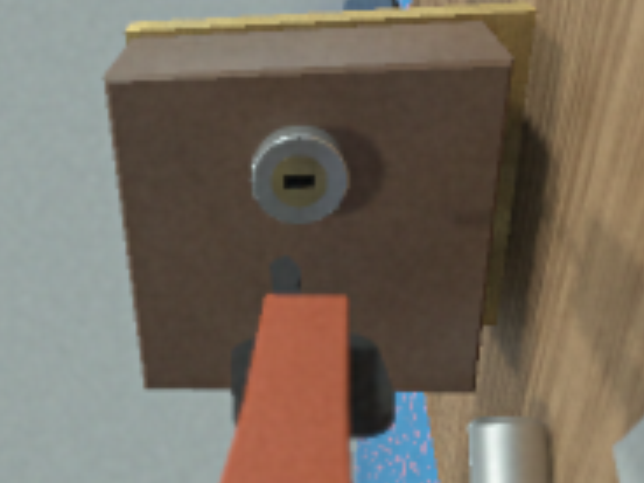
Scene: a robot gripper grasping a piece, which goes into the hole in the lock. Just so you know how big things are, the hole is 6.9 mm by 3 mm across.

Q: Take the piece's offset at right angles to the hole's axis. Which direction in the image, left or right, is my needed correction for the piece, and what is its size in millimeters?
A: Right, 2.6 mm
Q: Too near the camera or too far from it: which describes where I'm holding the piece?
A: Too far from it.
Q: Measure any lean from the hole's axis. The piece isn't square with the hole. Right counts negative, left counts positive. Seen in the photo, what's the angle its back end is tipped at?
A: -6°
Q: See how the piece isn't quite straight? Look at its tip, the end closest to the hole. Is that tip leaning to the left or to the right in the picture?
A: Left
